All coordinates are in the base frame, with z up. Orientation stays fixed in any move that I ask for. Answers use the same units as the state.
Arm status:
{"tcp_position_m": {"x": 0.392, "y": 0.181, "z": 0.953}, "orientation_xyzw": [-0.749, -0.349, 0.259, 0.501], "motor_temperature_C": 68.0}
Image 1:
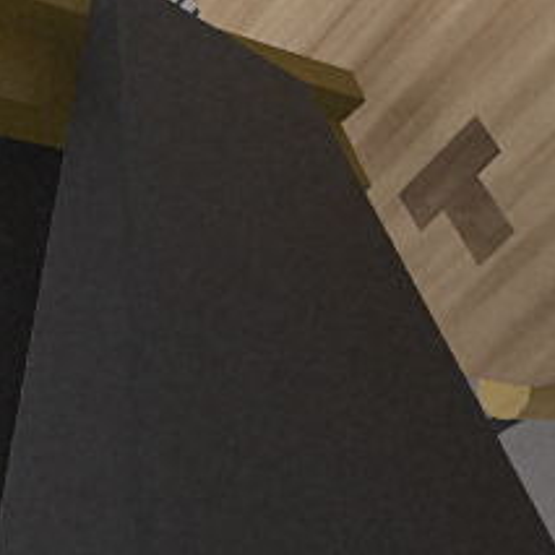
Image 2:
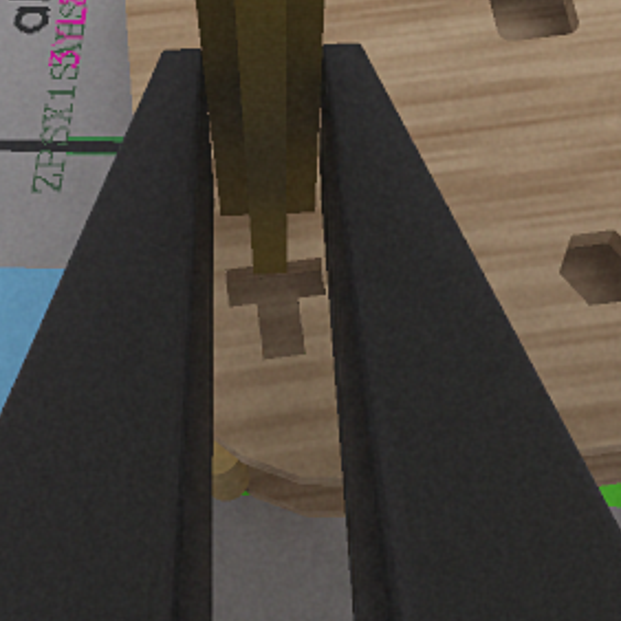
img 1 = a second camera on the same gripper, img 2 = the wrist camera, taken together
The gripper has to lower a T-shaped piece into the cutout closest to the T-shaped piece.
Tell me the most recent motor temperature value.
68.0 C
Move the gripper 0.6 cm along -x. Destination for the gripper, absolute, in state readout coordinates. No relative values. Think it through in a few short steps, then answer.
Now at {"x": 0.392, "y": 0.181, "z": 0.953}
Move by {"x": -0.006, "y": 0.000, "z": 0.000}
x: 0.392 - 0.006 = 0.386
y: 0.181 + 0.000 = 0.181
z: 0.953 + 0.000 = 0.953
Answer: {"x": 0.386, "y": 0.181, "z": 0.953}
